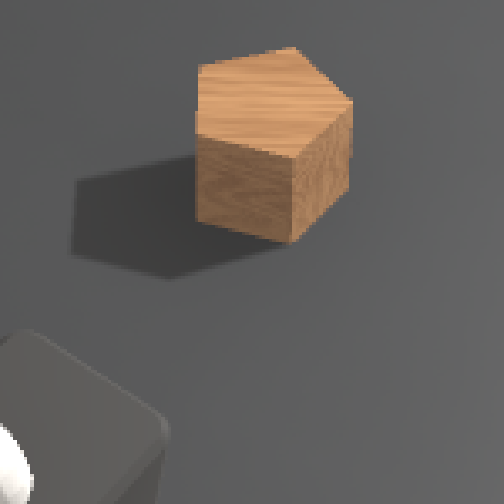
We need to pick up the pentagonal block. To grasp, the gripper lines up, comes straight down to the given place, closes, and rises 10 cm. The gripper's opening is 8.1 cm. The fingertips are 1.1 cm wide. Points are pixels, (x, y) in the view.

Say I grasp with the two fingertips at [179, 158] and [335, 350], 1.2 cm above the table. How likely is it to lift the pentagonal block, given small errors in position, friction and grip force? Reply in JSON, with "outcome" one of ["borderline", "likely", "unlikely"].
{"outcome": "unlikely"}
